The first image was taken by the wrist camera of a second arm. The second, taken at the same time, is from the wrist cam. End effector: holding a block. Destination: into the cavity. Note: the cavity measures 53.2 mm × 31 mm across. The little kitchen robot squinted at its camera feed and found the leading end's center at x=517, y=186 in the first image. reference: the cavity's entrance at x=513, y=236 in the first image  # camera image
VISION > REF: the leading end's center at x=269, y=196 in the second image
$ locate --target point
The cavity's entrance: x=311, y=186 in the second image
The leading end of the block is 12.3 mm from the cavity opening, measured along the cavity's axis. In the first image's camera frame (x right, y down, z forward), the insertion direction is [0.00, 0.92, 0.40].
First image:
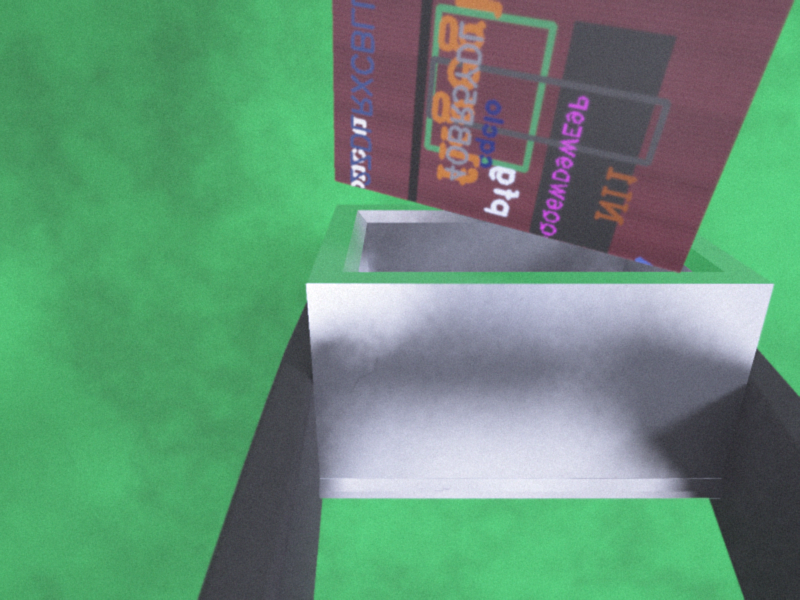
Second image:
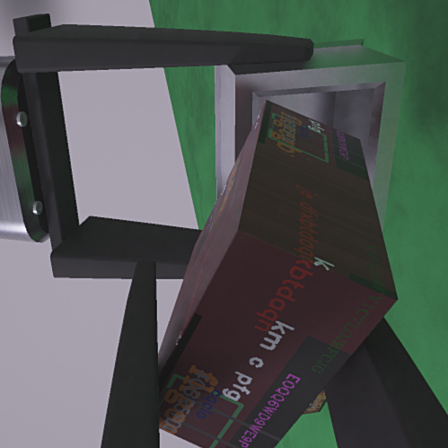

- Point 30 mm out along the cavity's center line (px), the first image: x=527, y=52
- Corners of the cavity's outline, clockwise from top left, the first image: x=367, y=212, x=632, y=212, x=704, y=267, x=356, y=267
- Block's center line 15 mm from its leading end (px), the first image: x=537, y=82
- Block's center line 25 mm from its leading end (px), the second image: x=263, y=243
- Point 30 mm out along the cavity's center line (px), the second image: x=344, y=231
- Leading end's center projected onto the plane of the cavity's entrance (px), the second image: x=261, y=180
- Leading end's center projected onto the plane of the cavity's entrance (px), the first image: x=511, y=265
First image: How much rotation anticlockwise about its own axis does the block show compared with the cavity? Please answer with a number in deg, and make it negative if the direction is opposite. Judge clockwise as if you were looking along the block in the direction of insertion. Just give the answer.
-24
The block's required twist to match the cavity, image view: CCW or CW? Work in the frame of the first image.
CCW
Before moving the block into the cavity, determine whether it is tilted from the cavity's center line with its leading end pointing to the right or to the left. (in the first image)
Left
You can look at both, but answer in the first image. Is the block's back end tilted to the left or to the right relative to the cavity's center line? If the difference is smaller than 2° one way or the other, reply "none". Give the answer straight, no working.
Right
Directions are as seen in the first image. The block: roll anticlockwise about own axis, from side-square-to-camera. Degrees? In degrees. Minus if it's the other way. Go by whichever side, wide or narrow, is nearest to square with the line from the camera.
-11
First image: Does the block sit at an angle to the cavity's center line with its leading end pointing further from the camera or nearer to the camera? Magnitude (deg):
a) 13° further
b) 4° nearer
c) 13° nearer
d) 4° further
a
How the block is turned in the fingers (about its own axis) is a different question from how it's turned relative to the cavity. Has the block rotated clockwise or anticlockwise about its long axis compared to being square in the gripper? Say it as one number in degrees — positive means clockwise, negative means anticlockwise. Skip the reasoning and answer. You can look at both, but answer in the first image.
18
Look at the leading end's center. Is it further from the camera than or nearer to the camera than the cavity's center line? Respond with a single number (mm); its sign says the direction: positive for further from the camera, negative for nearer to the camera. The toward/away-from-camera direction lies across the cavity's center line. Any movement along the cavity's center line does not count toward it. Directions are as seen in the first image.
-14.9
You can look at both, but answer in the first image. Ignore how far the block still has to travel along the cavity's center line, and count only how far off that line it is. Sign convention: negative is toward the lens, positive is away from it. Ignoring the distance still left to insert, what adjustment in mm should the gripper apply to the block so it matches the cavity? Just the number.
14.9
